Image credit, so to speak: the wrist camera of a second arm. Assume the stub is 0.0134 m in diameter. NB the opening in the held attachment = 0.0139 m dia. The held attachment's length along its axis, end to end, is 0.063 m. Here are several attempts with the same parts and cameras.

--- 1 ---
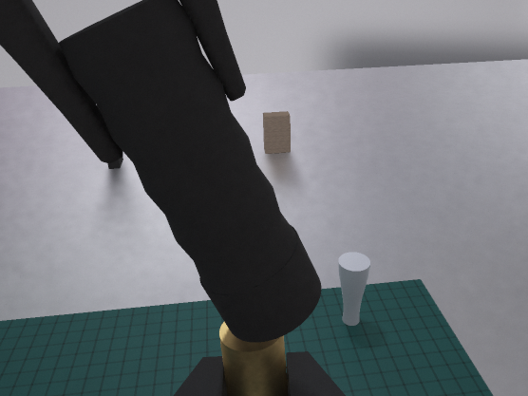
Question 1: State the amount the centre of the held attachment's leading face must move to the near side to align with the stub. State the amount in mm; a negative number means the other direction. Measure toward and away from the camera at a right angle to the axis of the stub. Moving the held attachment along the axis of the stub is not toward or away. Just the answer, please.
+1.1
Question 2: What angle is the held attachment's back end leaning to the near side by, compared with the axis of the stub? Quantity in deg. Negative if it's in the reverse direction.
+4
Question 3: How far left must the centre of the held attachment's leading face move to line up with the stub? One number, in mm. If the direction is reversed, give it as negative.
+5.3

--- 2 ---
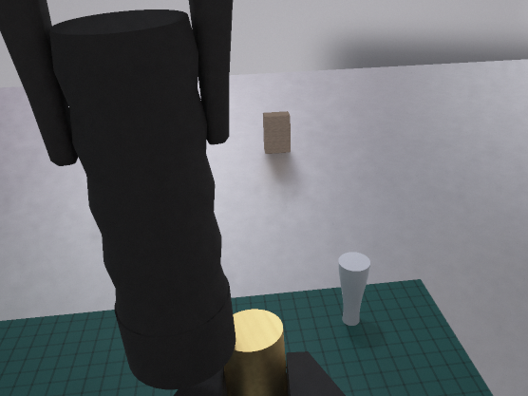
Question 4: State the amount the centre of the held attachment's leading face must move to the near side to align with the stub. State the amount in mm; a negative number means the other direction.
-2.8
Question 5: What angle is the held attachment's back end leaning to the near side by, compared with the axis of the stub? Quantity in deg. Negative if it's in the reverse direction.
+6
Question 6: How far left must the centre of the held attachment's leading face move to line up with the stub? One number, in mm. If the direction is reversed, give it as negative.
-14.1

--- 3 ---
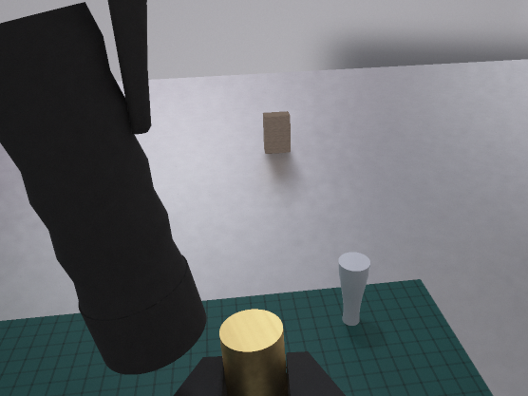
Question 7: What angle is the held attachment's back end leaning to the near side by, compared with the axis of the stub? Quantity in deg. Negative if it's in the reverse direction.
0
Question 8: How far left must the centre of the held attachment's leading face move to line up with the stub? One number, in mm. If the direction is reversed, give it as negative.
-19.2

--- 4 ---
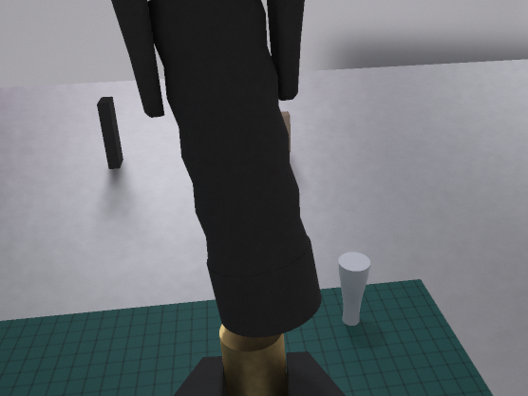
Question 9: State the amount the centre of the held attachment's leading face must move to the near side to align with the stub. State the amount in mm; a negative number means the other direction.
+0.6
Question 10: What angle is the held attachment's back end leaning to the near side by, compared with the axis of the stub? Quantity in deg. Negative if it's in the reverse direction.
-6
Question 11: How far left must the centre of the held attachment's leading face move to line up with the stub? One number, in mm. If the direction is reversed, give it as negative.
+4.5

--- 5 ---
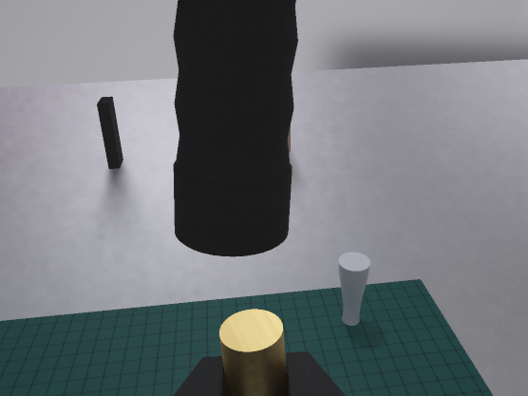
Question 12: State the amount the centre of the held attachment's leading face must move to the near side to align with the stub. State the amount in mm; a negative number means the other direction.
-1.5
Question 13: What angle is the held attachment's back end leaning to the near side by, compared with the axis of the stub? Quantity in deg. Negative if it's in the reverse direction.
-2
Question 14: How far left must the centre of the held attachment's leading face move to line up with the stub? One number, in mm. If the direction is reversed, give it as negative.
-1.7

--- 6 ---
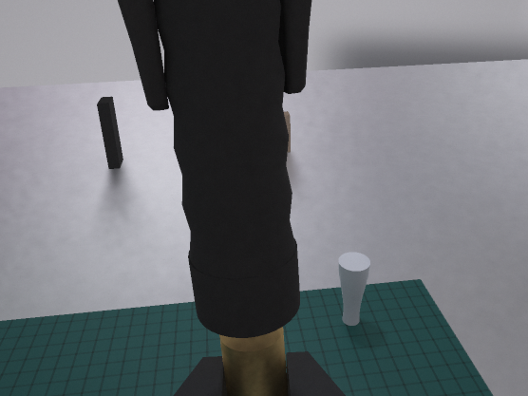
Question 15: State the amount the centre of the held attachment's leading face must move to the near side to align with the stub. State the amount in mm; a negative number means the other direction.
0.0
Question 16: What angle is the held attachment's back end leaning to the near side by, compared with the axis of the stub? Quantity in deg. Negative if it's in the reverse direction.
0
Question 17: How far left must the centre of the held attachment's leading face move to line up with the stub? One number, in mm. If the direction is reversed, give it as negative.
0.0
